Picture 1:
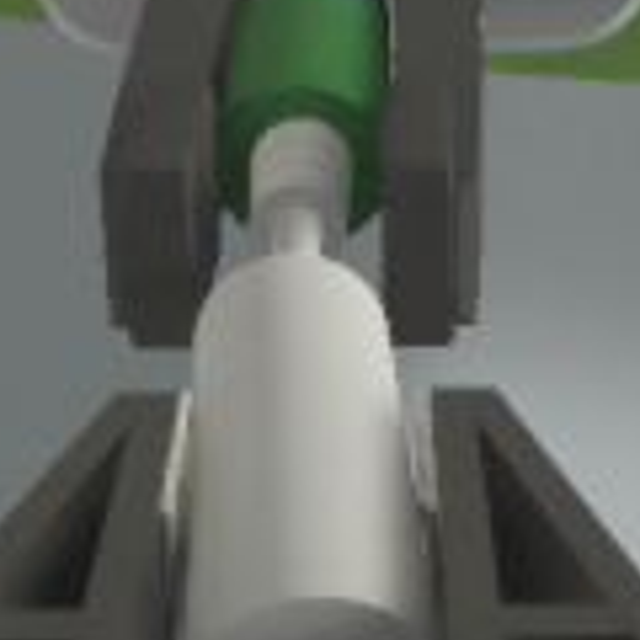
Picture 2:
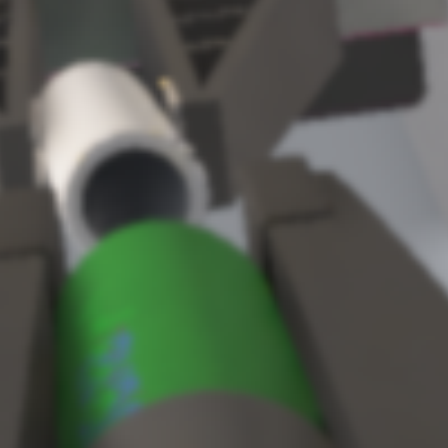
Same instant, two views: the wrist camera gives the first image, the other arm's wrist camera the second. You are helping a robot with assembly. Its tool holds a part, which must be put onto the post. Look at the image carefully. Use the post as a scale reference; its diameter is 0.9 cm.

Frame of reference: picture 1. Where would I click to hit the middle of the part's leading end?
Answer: x=291, y=339
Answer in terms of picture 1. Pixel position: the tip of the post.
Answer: x=293, y=278
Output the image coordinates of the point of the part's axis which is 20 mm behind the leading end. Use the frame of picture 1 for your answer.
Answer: x=301, y=479
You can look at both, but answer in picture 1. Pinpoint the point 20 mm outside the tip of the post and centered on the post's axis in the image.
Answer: x=285, y=396
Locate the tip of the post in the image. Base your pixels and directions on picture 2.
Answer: x=146, y=245
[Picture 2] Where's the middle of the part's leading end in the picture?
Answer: x=135, y=201
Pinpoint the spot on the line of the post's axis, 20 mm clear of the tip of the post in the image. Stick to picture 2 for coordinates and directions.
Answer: x=135, y=194
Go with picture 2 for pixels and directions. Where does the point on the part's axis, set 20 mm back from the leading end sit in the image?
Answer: x=114, y=160
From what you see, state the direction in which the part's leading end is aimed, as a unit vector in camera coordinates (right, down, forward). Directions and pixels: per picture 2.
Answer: [0.06, 0.16, -0.99]
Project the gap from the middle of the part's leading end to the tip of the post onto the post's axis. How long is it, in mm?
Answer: 13.1 mm
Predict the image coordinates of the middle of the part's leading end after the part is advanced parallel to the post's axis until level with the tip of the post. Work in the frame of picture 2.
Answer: x=142, y=234
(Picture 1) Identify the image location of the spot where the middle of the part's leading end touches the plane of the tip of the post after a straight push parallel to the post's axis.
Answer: x=296, y=267
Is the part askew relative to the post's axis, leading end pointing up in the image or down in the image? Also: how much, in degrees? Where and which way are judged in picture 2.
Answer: 1 degree up
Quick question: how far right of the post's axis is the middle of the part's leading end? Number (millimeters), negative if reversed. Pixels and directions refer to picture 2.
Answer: -0.4
